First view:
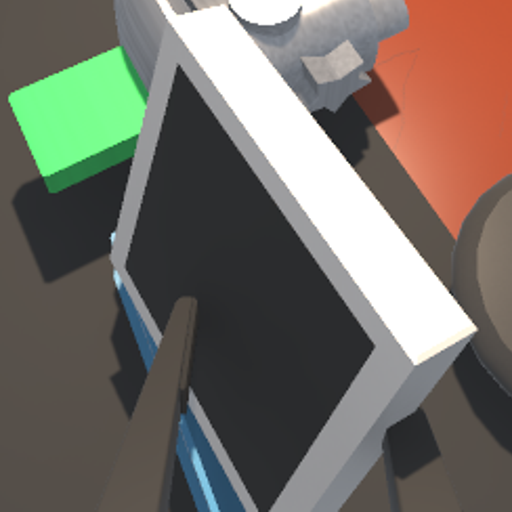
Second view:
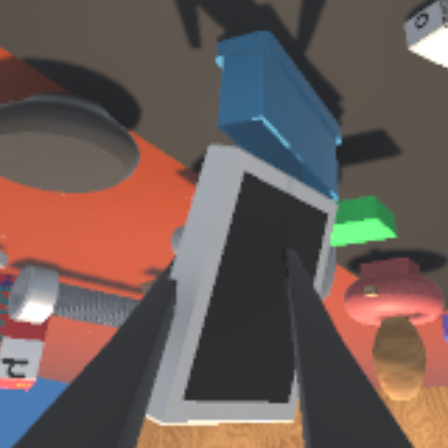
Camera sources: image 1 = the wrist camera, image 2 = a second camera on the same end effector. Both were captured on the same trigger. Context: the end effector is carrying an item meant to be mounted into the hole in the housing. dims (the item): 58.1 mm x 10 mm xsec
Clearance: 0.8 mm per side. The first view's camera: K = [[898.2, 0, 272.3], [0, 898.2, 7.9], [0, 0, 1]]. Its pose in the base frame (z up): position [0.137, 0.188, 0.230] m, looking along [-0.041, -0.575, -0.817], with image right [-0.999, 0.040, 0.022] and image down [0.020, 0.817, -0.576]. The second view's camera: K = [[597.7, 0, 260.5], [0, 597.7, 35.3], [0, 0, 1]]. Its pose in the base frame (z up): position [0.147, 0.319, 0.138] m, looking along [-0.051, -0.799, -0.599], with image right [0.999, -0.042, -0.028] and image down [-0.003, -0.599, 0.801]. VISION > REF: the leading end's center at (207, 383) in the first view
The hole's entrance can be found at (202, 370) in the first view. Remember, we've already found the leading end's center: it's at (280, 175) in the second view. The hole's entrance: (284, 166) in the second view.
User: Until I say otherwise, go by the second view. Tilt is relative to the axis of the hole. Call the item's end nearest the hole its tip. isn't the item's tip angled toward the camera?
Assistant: yes
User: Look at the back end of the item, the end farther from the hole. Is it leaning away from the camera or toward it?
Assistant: Away
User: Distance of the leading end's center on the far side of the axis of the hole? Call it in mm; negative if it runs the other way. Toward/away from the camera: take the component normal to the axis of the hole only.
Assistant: -3
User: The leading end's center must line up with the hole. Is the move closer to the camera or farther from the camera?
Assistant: Farther
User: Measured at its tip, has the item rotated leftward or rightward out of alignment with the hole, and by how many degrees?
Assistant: Rightward, 13°
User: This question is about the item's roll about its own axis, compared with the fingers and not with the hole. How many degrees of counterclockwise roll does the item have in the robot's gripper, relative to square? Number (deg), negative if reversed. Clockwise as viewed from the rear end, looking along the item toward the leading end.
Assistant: 34
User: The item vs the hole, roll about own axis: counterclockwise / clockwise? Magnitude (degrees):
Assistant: 7 deg counterclockwise
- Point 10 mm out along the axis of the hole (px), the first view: (199, 356)
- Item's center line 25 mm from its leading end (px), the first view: (239, 308)
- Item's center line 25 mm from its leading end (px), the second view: (259, 262)
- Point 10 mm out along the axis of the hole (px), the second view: (284, 198)
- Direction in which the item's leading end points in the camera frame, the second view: [0.25, -0.89, 0.37]
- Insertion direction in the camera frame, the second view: [0.03, -0.80, 0.60]
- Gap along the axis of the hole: 4 mm
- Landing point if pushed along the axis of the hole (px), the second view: (280, 162)
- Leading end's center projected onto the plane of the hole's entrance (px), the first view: (208, 389)
